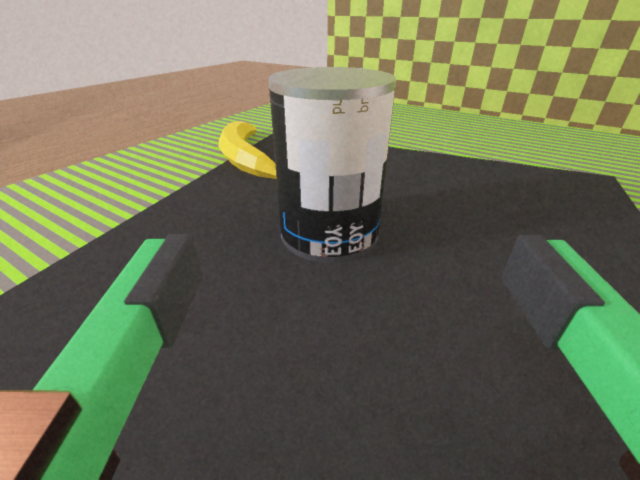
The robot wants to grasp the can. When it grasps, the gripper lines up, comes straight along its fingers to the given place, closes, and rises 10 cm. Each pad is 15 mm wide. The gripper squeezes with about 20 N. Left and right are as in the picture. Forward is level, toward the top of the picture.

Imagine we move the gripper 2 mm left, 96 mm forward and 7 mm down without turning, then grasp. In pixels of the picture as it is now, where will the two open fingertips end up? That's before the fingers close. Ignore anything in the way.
(245, 163) and (423, 163)

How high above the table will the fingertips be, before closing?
70 mm

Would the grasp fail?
Yes.

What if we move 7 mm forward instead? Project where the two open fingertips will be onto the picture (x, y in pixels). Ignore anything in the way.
(204, 244) and (498, 244)

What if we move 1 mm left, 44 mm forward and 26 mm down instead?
(234, 244) and (446, 244)

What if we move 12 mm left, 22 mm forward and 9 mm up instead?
(179, 200) and (455, 201)

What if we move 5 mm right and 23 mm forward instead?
(229, 220) and (493, 220)

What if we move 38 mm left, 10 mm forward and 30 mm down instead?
(127, 299) and (378, 300)

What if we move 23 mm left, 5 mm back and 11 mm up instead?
(106, 238) and (449, 238)

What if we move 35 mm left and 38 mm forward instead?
(143, 201) and (383, 202)
